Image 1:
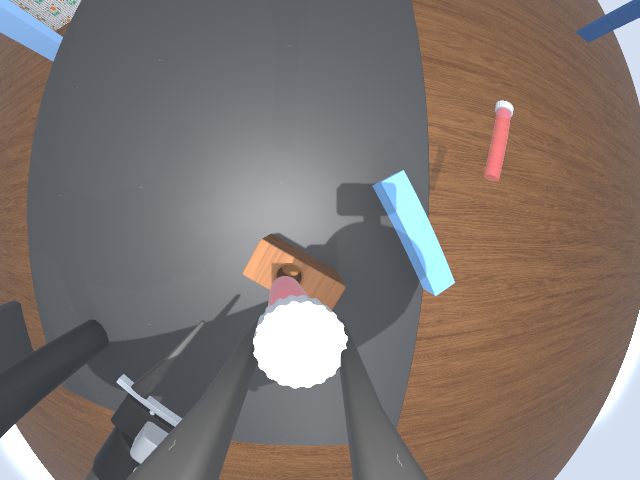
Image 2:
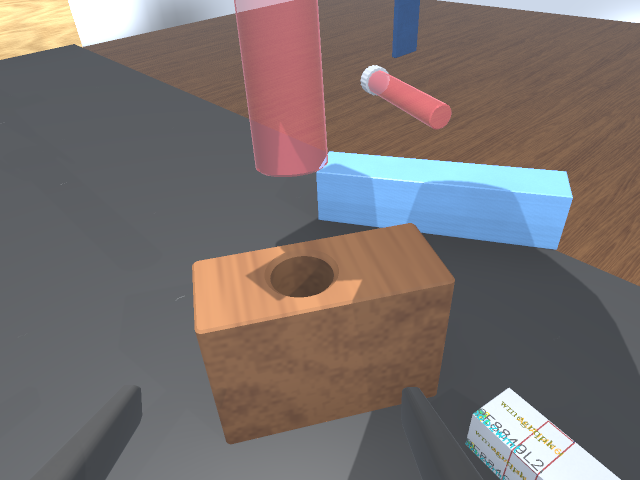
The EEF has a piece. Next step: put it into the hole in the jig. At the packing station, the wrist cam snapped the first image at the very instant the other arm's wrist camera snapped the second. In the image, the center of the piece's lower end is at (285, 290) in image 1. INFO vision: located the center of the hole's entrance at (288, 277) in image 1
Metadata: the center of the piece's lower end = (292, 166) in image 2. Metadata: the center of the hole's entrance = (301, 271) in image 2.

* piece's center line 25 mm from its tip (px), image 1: (286, 295)
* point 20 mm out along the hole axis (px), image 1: (287, 282)
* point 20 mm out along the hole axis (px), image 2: (297, 228)
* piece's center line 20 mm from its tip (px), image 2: (286, 103)
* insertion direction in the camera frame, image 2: [0.06, 0.81, 0.58]
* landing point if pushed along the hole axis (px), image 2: (301, 271)
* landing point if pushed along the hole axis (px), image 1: (288, 277)
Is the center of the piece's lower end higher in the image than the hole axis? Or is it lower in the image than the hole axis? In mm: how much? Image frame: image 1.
0 mm
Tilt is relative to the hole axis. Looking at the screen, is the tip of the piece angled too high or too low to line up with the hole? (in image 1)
Too low
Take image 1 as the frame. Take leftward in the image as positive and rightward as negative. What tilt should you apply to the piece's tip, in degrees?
-6.4°
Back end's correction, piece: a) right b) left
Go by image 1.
b
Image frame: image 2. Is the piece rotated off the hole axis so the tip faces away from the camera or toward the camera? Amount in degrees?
toward, 10.9°
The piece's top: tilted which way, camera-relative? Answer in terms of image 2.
Away from the camera.
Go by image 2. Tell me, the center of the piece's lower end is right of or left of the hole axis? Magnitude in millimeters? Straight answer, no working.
0 mm
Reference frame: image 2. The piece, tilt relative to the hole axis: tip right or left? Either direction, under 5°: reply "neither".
neither
